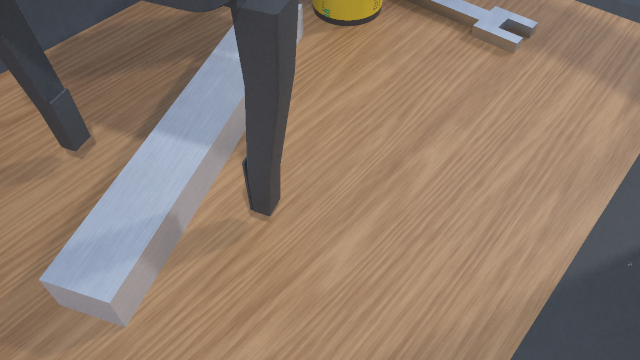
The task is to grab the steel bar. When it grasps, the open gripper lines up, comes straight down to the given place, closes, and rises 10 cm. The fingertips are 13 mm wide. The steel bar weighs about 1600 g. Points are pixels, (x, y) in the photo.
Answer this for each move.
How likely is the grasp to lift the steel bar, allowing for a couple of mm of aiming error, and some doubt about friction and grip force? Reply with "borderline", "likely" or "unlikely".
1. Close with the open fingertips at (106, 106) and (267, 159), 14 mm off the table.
borderline
